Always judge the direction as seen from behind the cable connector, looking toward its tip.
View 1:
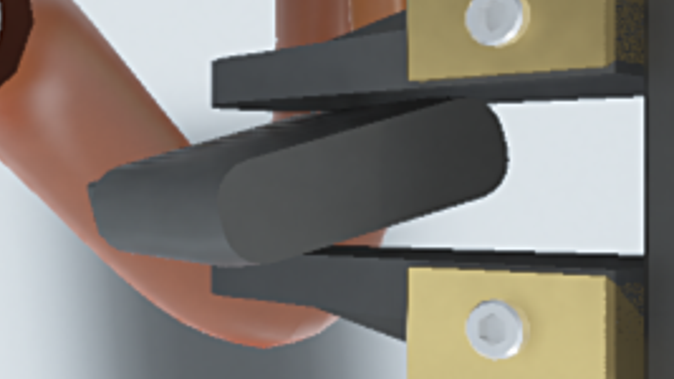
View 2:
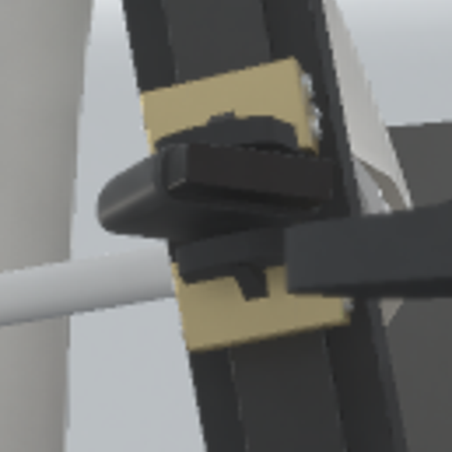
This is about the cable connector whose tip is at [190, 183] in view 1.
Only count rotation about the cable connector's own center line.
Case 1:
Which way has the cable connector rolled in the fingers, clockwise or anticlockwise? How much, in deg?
16° anticlockwise
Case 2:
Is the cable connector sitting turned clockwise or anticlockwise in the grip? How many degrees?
16° anticlockwise
